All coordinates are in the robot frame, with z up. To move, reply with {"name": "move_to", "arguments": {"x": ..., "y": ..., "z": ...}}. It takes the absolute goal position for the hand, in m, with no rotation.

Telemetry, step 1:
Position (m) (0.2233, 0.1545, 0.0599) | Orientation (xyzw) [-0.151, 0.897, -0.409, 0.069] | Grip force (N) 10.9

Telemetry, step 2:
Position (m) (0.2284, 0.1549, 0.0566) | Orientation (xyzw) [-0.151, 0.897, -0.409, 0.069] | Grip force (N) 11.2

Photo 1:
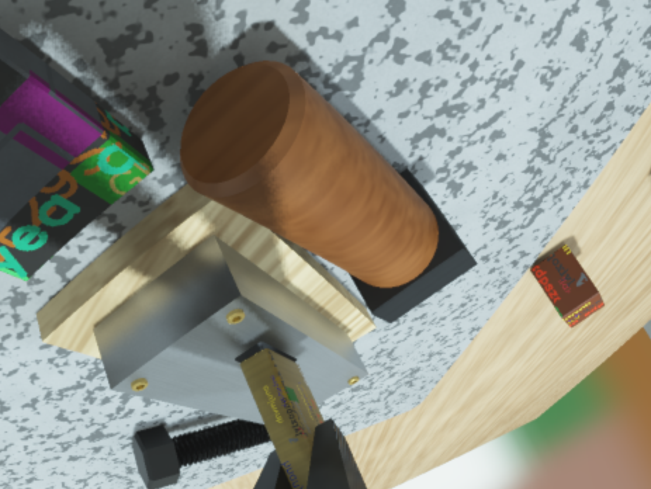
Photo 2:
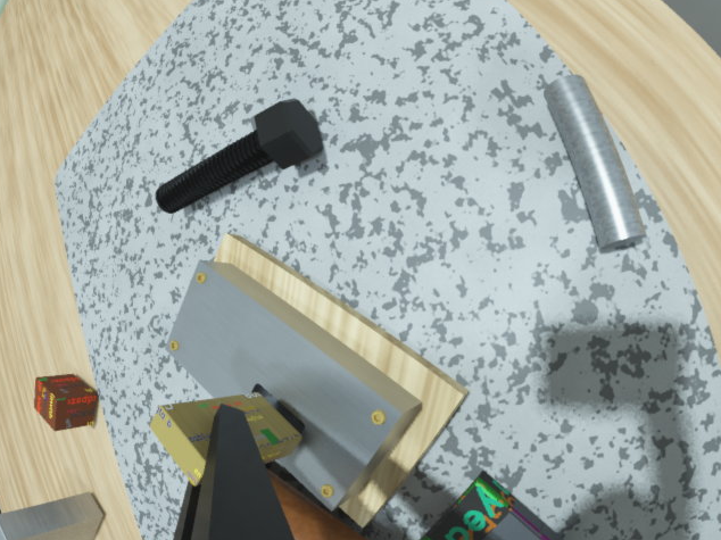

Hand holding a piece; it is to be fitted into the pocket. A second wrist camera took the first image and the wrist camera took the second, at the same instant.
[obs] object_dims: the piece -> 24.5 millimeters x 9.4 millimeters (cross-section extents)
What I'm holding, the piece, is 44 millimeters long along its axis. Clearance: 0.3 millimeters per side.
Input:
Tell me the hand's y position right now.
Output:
0.1549
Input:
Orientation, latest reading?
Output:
[-0.151, 0.897, -0.409, 0.069]
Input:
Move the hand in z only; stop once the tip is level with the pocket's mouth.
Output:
{"name": "move_to", "arguments": {"x": 0.2284, "y": 0.1549, "z": 0.0536}}
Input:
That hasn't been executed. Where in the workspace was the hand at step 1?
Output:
(0.2233, 0.1545, 0.0599)
